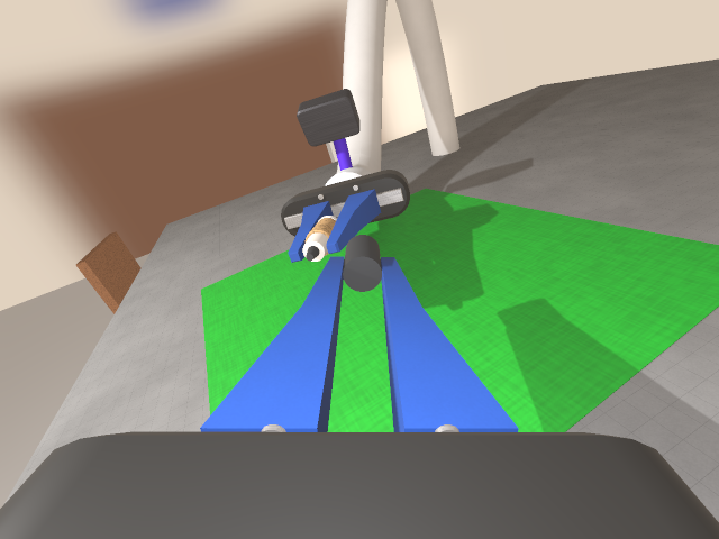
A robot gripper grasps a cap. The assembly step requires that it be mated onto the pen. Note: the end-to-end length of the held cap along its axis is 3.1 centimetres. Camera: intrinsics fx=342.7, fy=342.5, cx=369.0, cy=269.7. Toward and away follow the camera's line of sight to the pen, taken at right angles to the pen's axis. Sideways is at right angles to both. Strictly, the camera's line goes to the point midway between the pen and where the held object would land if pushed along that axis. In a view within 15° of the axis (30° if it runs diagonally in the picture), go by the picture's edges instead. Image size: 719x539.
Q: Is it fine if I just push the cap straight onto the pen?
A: Not yet. Tilt the cap's back end 6 degrees left, pivoting on its leading end. Shift the cap 26 mm left and 22 mm away from the camera. Then slide it straight on.
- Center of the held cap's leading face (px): [362, 250]
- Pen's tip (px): [309, 257]
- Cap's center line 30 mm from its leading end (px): [362, 273]
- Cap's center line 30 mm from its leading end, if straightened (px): [356, 272]
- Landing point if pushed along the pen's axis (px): [364, 245]
